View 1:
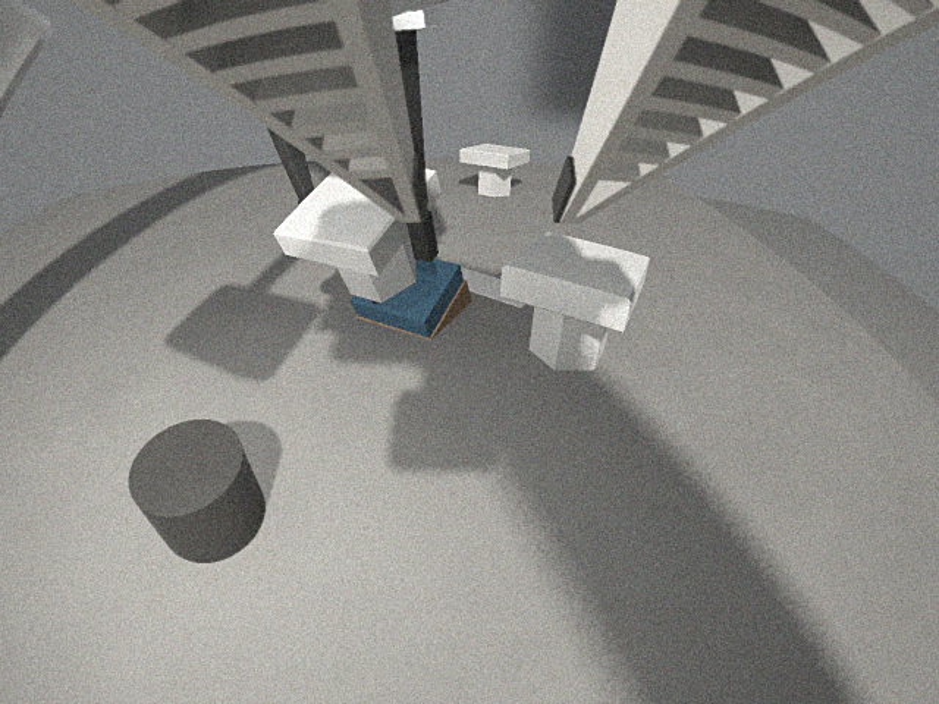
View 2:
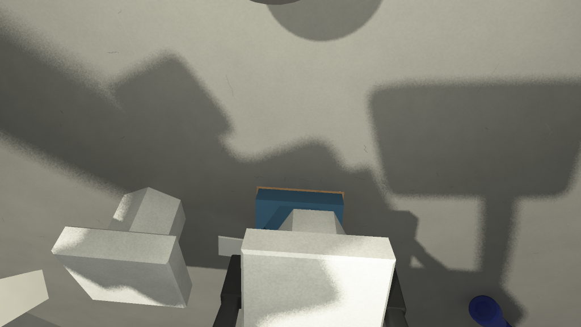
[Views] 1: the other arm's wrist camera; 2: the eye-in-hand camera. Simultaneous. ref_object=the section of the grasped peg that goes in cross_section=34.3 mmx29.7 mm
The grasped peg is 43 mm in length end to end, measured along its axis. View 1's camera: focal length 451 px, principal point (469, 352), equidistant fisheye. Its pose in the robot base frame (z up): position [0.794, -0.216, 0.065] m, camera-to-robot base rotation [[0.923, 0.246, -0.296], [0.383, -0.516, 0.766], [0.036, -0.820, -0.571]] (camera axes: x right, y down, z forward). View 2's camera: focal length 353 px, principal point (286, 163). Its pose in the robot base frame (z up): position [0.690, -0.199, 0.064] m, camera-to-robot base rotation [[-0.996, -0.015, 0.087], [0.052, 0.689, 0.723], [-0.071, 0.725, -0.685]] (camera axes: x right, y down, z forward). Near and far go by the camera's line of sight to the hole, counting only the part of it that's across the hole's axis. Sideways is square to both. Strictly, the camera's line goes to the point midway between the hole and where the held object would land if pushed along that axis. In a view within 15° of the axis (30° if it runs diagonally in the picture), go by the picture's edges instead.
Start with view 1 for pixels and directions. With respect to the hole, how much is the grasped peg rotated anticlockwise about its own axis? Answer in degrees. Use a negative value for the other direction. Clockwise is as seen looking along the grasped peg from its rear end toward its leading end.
0.0

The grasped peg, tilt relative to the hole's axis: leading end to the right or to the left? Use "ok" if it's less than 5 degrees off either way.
ok

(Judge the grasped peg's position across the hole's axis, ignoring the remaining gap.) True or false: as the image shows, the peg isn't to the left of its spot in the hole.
False

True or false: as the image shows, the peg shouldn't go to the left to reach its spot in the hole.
True

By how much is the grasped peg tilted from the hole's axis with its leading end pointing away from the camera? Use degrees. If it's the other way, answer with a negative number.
-0.7

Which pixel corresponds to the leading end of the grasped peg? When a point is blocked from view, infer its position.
(383, 274)

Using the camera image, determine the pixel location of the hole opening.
(404, 282)

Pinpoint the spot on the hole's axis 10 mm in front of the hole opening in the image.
(398, 267)

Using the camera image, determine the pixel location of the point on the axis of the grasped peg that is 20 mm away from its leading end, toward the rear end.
(369, 241)

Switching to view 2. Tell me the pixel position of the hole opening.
(297, 235)

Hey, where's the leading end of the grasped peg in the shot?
(311, 238)

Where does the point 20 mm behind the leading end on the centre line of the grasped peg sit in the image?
(311, 269)

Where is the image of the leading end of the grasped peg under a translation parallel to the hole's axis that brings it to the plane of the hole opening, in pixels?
(311, 228)

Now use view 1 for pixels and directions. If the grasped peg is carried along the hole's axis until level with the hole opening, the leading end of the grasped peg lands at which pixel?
(388, 286)
